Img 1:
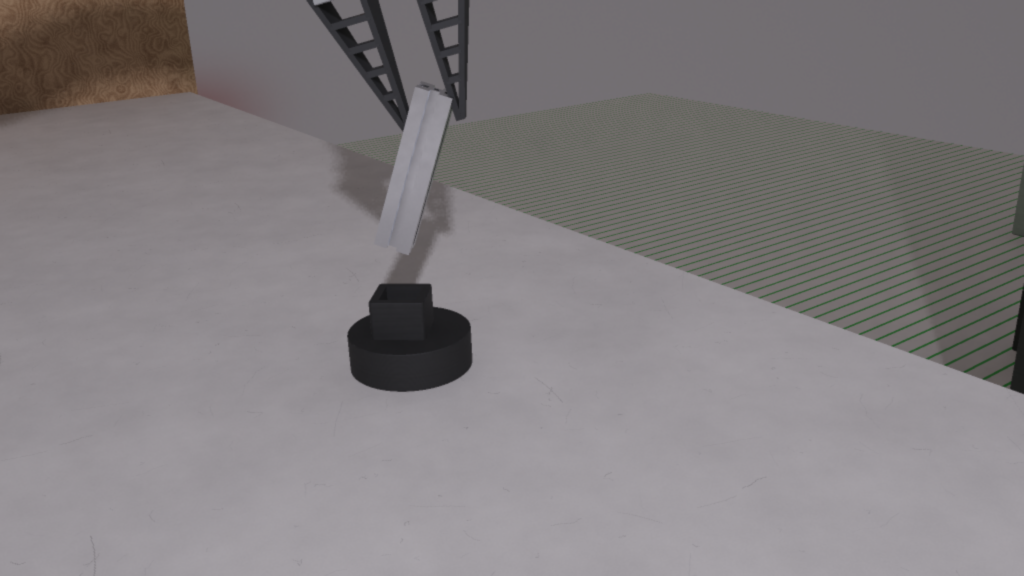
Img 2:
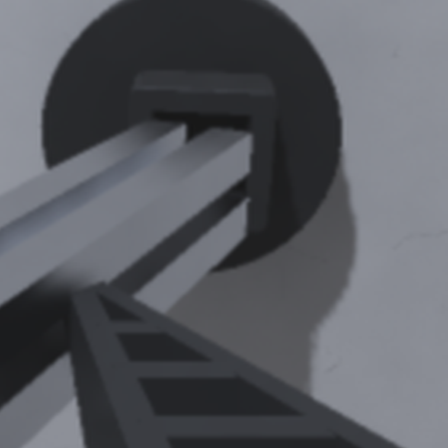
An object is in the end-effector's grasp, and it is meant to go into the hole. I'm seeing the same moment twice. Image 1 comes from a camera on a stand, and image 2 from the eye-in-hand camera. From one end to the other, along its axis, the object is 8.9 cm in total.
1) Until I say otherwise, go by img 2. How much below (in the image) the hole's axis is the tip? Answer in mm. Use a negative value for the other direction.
-4.9
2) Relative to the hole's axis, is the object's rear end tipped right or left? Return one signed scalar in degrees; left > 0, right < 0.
18.7
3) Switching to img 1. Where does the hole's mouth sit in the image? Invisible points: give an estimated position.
(400, 293)
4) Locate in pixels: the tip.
(394, 244)
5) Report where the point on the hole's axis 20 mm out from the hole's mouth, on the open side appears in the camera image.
(398, 260)
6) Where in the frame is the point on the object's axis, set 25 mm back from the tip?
(406, 202)
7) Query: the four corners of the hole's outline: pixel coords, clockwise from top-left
(386, 286), (422, 286), (415, 299), (378, 299)
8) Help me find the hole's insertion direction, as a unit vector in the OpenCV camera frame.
[0.03, 0.93, 0.36]
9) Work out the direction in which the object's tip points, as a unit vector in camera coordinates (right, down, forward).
[-0.29, 0.89, 0.36]
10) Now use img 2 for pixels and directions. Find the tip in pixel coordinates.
(196, 177)
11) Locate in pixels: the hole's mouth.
(198, 159)
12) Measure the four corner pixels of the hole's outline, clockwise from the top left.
(151, 110), (251, 115), (244, 209), (147, 202)
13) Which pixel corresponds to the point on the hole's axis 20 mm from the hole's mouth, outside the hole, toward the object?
(195, 185)
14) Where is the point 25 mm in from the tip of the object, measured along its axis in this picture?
(143, 213)
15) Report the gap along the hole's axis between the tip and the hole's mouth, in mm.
31.2 mm
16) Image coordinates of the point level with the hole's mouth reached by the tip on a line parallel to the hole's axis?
(199, 138)
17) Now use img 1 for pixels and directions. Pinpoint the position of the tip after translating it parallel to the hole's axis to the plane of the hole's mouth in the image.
(398, 296)
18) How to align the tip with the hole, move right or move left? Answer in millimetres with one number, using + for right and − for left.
1.1
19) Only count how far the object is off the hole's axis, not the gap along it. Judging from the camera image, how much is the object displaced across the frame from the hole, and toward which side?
1.1 mm toward the left
